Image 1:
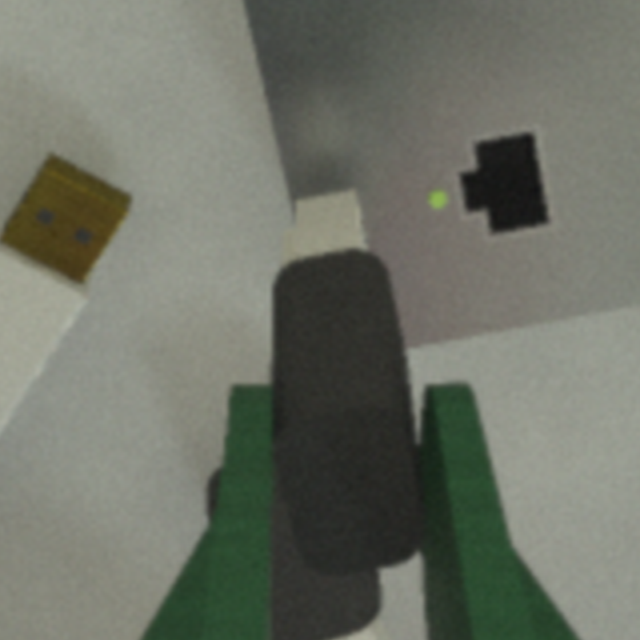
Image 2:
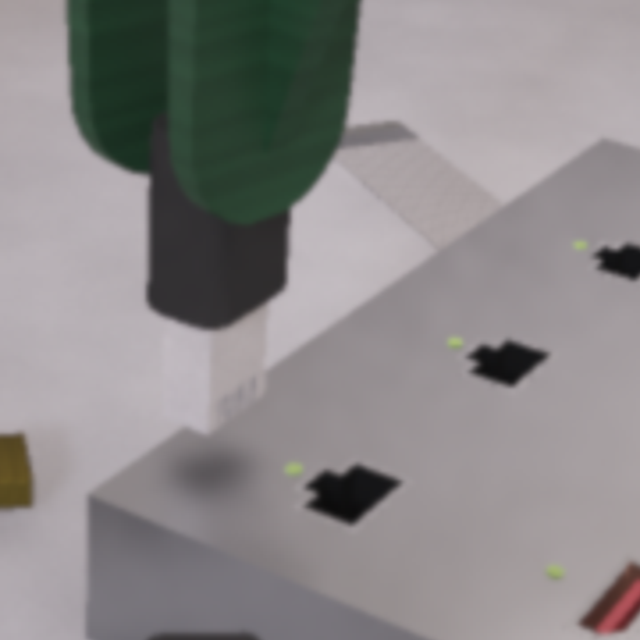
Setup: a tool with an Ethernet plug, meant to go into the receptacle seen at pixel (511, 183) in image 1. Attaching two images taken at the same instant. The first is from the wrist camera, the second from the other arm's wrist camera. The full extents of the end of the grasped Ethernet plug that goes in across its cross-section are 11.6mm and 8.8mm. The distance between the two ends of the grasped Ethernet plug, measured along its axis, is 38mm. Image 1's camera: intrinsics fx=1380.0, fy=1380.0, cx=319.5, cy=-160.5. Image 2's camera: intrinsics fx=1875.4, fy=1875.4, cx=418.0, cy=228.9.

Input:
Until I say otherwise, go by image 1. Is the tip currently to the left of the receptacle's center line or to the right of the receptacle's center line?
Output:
Left
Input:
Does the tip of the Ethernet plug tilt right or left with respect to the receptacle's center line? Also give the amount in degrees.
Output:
0°
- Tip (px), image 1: [336, 240]
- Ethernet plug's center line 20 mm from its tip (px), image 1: [342, 355]
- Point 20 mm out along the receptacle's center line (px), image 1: [543, 287]
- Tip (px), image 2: [213, 407]
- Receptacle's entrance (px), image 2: [354, 494]
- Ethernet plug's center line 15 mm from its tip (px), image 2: [217, 297]
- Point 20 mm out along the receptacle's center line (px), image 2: [365, 344]
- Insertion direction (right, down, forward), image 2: [-0.08, 0.90, 0.42]
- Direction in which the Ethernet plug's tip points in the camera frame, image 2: [-0.08, 0.90, 0.42]
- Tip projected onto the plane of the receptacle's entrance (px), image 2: [212, 439]
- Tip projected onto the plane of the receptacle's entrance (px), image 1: [334, 218]
